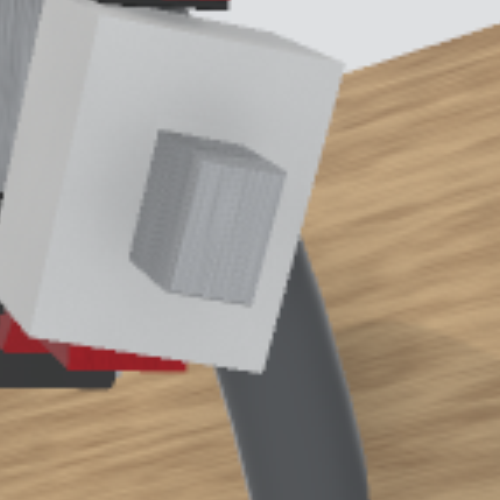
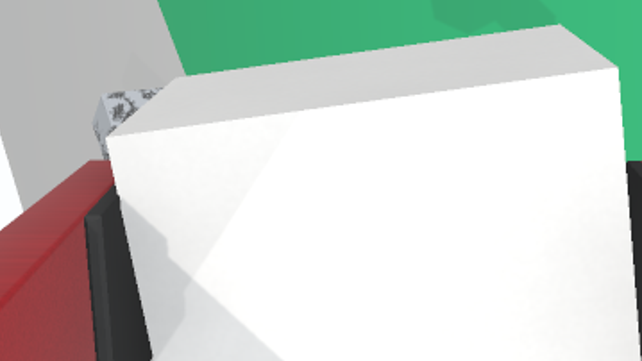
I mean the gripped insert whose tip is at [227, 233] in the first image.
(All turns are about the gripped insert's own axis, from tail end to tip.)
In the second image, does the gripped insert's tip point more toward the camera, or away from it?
Away

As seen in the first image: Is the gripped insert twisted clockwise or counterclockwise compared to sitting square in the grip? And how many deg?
Clockwise, 8 deg

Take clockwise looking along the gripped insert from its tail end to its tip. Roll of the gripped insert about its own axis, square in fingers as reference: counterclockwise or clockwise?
Counterclockwise

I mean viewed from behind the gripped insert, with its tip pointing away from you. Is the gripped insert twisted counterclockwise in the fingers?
Yes

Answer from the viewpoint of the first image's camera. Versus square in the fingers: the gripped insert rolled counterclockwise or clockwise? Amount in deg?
Clockwise, 8 deg
